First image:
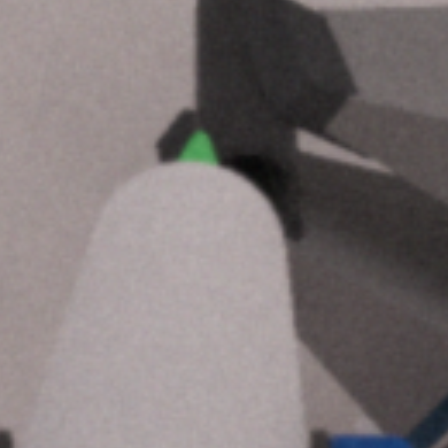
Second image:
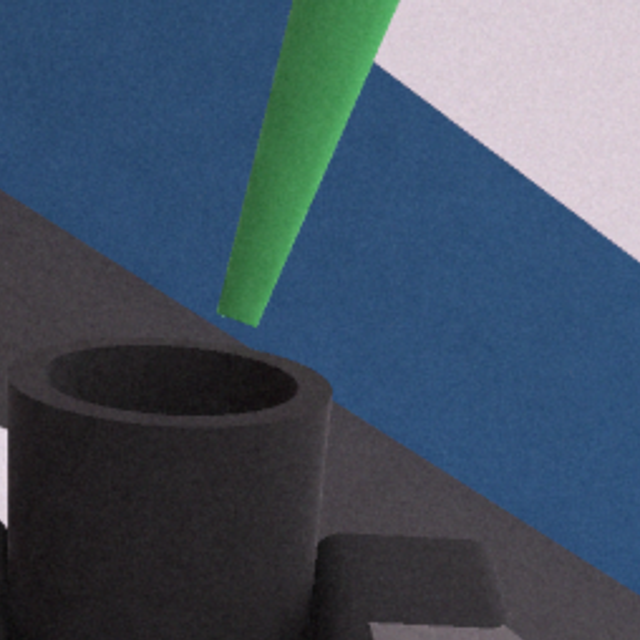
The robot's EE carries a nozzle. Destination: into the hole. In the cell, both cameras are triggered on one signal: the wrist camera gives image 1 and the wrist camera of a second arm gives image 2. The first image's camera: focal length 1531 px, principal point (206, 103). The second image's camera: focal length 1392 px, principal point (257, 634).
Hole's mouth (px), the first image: (247, 190)
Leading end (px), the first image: (200, 140)
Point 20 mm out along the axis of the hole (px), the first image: (251, 284)
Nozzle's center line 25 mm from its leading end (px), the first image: (195, 188)
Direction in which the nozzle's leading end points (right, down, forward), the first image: [0.02, -0.19, 0.98]
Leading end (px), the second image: (236, 320)
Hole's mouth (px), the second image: (171, 377)
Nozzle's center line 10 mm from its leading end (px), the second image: (302, 125)
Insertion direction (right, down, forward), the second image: [-0.07, 0.90, 0.43]
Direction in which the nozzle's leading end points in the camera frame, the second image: [-0.33, 0.92, 0.20]
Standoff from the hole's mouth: 1 mm
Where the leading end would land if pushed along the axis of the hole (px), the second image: (235, 330)
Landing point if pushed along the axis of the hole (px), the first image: (200, 138)
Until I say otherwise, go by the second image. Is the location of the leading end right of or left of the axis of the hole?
Right
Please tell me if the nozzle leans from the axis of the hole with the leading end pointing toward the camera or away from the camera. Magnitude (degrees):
13° toward
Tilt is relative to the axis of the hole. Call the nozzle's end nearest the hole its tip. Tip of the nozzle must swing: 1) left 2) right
2
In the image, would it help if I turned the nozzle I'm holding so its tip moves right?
Yes
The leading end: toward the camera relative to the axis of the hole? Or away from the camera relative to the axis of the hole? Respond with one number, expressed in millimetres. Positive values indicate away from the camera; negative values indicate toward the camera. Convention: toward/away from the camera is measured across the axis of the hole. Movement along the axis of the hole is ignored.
10
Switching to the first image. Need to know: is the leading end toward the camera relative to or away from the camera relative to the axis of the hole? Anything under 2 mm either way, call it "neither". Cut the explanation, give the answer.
Toward
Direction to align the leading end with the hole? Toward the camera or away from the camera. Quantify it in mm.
8 mm away
